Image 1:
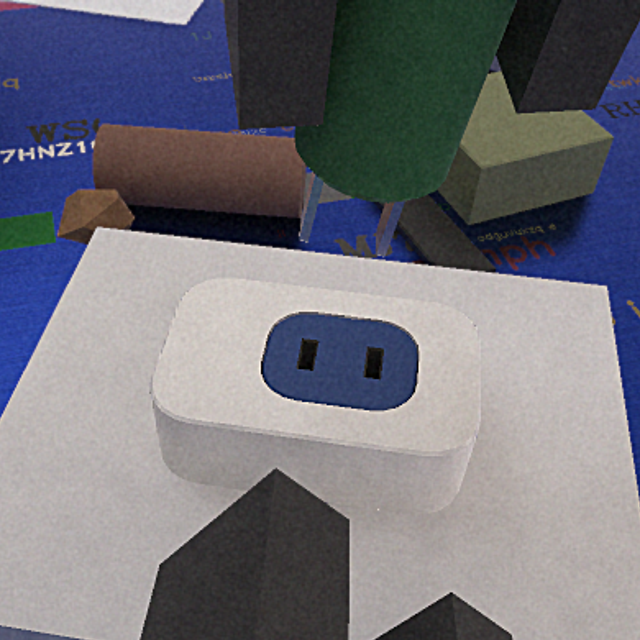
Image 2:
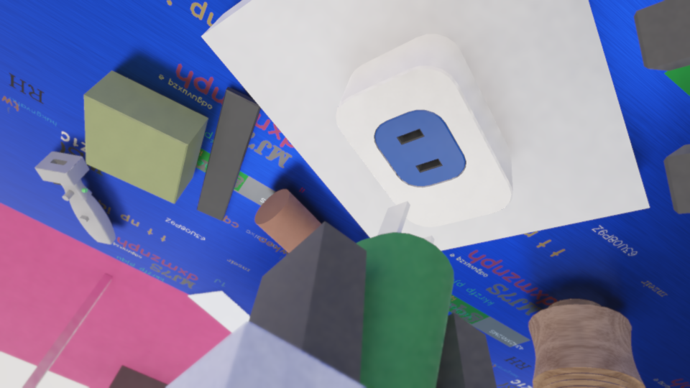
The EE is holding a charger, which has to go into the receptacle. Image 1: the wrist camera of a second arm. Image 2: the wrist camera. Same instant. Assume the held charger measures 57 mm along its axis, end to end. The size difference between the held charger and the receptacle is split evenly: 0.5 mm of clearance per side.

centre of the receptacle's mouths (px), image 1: (340, 358)
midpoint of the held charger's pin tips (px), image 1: (342, 237)
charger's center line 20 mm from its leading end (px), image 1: (374, 130)
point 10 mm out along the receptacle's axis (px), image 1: (344, 320)
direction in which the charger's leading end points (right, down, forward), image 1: [-0.17, 0.62, 0.76]
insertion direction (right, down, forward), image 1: [-0.01, 0.65, 0.76]
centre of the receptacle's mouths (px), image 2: (419, 151)
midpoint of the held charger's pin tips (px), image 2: (411, 222)
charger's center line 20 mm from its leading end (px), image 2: (395, 276)
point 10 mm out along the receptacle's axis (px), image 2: (416, 172)
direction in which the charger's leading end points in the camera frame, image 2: [0.31, -0.58, 0.75]
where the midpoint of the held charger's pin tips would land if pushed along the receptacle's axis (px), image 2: (422, 155)
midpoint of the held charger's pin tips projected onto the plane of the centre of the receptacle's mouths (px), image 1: (331, 357)
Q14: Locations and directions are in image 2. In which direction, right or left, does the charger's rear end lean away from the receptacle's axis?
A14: left
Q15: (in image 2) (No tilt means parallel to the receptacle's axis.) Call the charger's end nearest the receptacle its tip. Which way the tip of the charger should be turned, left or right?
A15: It should be turned to the left.
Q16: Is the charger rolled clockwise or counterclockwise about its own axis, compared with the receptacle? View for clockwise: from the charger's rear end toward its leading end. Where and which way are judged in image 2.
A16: counterclockwise
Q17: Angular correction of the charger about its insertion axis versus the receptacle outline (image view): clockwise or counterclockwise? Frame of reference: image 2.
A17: clockwise
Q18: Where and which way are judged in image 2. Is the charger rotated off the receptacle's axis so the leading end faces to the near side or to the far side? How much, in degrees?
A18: 8 degrees to the far side
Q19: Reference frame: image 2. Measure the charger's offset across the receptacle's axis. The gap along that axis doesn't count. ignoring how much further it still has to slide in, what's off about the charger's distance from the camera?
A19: it's too far
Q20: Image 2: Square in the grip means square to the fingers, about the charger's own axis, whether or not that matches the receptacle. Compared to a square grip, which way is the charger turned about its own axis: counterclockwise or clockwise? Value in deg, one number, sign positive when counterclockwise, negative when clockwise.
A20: -12
